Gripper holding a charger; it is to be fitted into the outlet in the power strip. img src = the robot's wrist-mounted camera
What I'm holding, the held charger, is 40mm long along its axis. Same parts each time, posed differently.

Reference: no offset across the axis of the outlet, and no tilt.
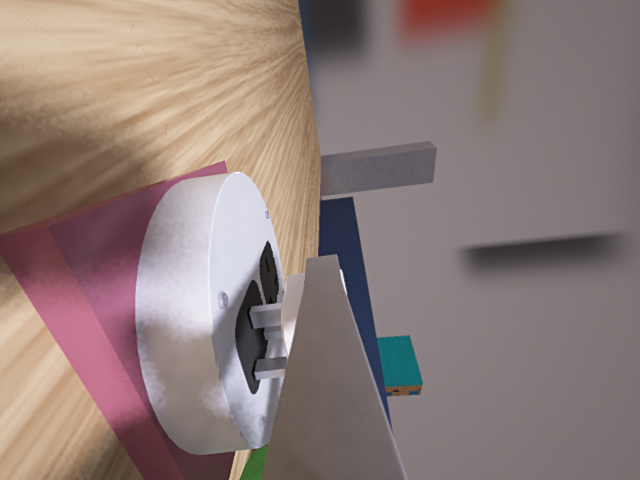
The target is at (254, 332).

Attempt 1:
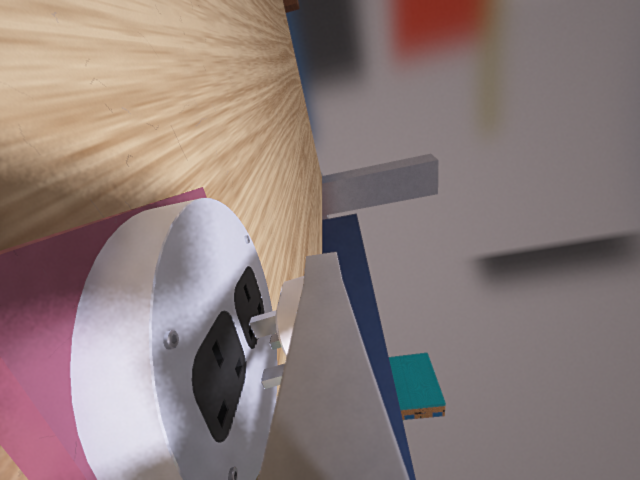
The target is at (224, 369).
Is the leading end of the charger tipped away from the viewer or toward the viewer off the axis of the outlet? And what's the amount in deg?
4° away
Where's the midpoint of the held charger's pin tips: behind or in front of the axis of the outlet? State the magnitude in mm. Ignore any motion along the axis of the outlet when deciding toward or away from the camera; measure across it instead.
9.9 mm behind
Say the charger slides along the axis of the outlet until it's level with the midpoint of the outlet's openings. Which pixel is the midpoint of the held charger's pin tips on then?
(233, 347)

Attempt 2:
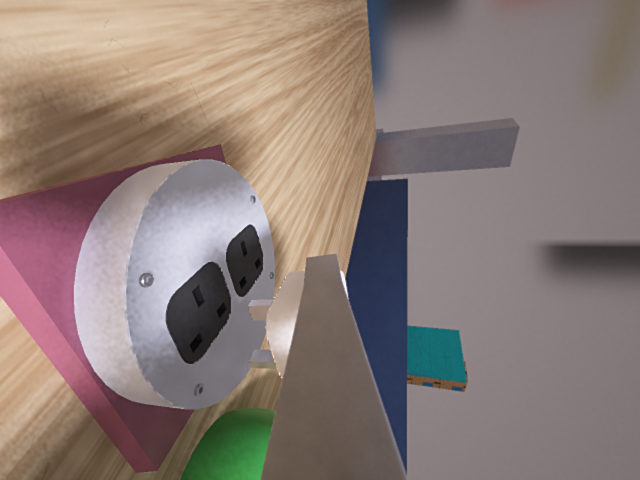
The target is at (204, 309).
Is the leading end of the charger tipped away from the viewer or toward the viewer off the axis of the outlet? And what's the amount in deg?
1° away
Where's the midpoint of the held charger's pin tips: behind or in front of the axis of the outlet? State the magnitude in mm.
3.5 mm behind
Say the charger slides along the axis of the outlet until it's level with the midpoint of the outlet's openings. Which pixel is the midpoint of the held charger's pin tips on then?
(207, 321)

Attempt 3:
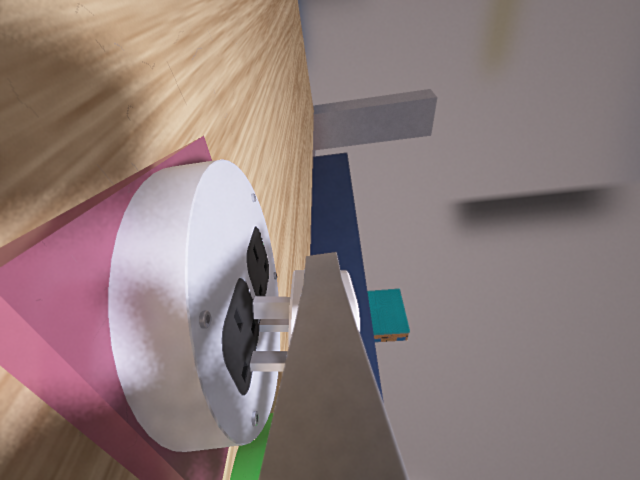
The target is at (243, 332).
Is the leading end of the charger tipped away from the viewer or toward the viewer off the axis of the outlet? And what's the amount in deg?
7° toward
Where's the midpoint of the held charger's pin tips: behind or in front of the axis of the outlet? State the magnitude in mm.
1.2 mm in front
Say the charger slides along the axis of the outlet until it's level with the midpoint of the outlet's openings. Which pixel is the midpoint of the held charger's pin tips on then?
(242, 324)

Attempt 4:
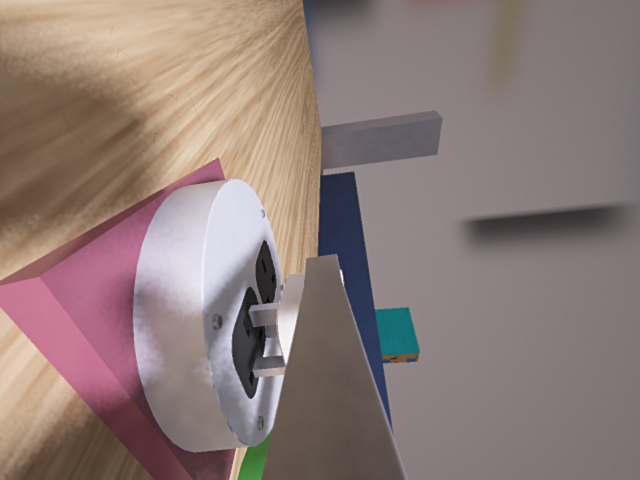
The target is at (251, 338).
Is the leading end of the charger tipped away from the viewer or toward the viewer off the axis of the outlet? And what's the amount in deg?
2° away
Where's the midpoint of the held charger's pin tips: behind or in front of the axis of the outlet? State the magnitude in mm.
4.0 mm in front
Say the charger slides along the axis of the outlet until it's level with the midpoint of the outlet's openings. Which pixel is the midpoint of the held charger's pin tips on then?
(248, 331)

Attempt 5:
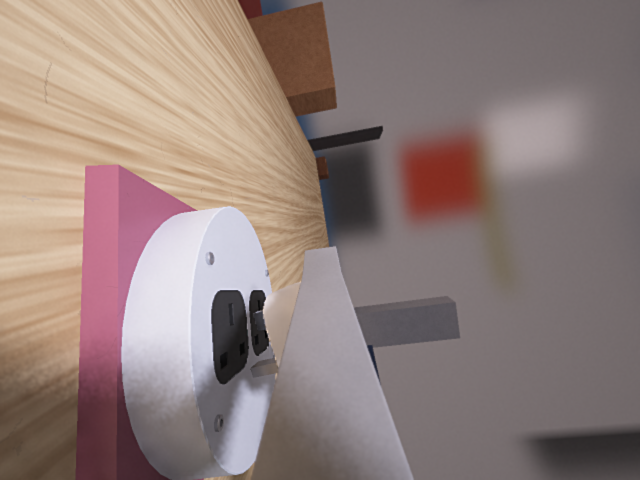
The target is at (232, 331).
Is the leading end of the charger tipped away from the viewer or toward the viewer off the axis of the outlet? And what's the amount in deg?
18° away
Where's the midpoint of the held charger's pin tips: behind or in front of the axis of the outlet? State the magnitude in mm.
5.4 mm behind
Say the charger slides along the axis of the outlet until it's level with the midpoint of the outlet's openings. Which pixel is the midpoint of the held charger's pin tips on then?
(237, 340)

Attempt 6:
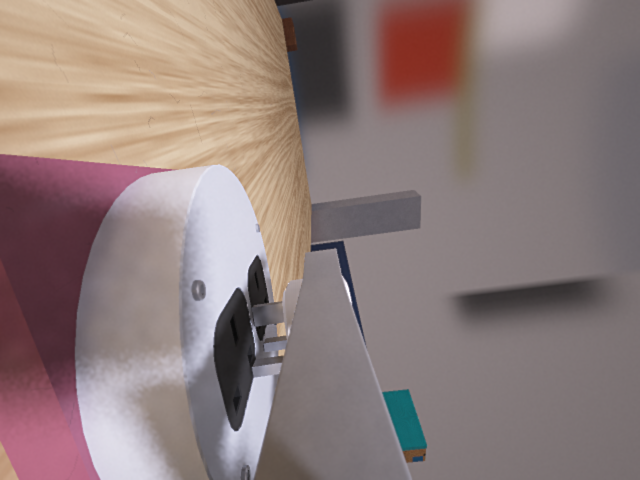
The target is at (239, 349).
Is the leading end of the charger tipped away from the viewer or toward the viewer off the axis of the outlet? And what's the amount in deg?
1° away
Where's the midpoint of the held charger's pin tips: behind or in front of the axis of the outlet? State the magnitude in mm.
21.1 mm behind
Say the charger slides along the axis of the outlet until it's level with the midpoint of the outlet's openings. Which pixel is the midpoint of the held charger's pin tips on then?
(253, 334)

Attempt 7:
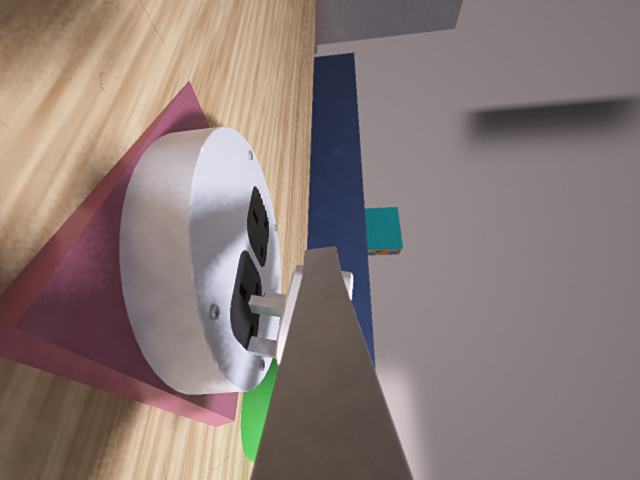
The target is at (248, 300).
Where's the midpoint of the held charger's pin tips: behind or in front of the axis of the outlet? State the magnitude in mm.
7.2 mm in front
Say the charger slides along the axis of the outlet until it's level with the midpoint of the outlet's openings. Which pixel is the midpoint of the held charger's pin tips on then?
(243, 312)
